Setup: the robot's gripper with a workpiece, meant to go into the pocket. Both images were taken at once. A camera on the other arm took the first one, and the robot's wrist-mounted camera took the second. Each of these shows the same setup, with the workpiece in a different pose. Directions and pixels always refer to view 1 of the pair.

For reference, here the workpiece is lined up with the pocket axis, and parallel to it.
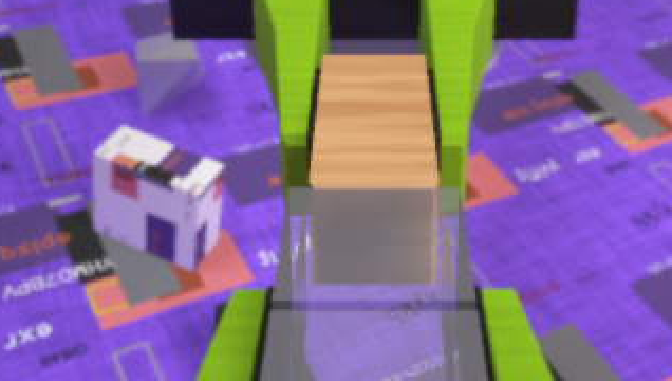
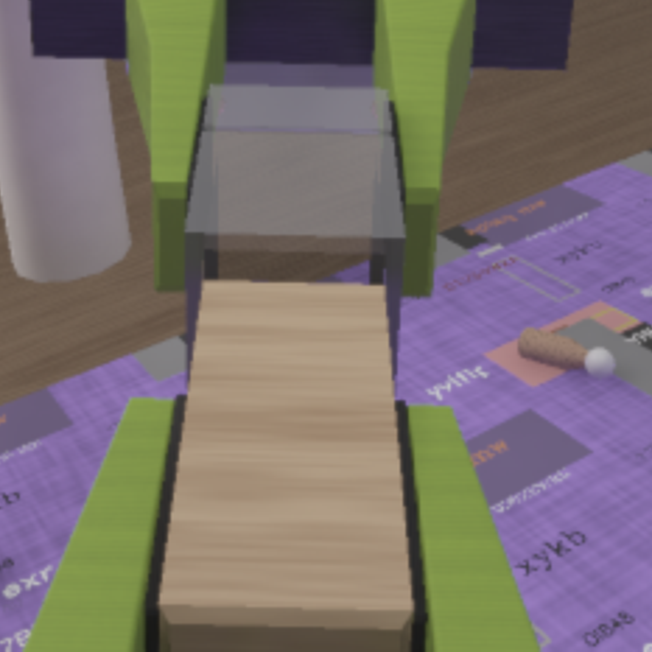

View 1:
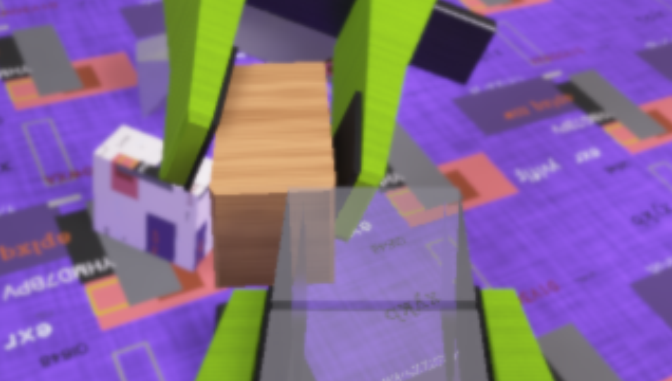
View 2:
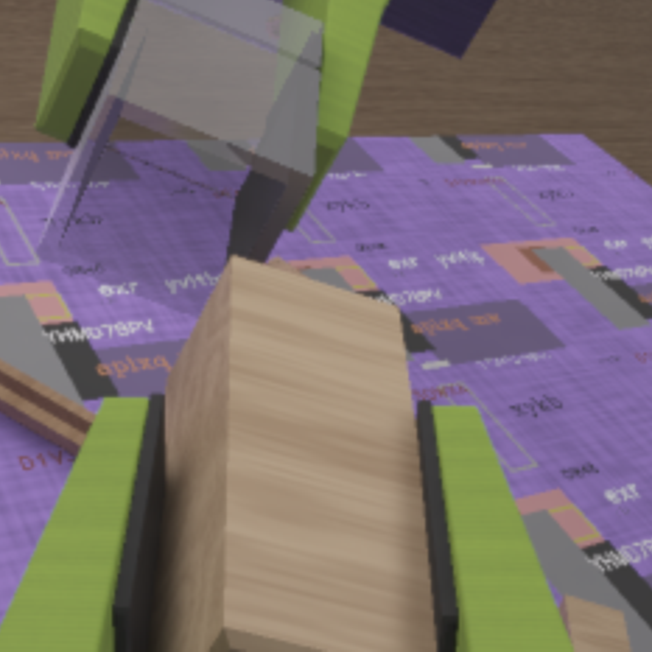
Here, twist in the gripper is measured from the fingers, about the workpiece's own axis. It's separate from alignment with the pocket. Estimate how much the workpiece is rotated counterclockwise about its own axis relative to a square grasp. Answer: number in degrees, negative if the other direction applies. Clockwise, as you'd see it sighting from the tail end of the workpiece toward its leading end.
-22

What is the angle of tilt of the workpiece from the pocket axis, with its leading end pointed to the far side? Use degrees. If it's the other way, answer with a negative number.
-1

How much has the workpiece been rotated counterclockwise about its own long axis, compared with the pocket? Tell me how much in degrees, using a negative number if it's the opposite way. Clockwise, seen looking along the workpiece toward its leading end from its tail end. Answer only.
1

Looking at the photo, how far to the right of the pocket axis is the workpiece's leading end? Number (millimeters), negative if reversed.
-16.0

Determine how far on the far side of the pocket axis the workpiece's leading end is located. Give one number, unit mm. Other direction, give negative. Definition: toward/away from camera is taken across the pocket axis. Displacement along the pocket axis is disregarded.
4.9

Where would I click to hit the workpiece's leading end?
(274, 240)
